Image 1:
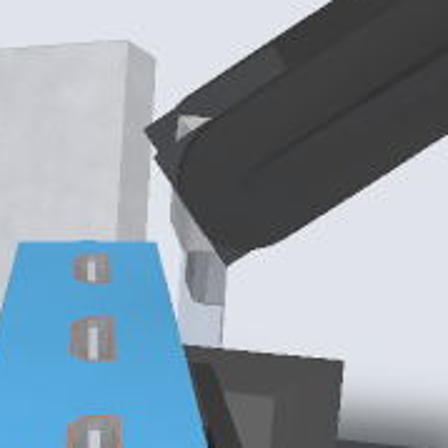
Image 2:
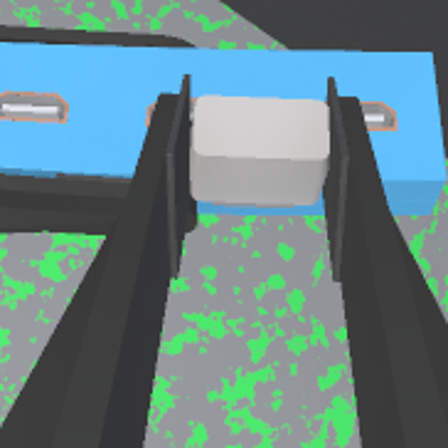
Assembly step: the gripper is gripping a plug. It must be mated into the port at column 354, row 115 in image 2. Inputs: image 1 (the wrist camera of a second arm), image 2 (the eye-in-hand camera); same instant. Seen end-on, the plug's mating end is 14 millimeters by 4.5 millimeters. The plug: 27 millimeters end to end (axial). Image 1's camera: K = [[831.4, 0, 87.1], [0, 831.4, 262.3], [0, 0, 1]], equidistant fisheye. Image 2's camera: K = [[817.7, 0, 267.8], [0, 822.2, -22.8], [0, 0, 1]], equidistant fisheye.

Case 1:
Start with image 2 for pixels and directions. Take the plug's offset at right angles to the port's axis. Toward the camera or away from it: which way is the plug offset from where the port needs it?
Toward
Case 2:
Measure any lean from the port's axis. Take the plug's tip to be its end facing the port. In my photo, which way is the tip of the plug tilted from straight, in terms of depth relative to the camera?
Away from the camera
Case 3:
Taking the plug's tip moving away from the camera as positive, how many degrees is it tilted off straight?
2°
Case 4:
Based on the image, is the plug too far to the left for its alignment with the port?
Yes
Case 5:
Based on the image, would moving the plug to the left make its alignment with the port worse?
Yes
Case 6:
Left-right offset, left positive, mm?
16.3 mm
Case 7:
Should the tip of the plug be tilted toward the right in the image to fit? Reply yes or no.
yes
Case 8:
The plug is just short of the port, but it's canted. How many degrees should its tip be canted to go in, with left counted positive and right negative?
-3°
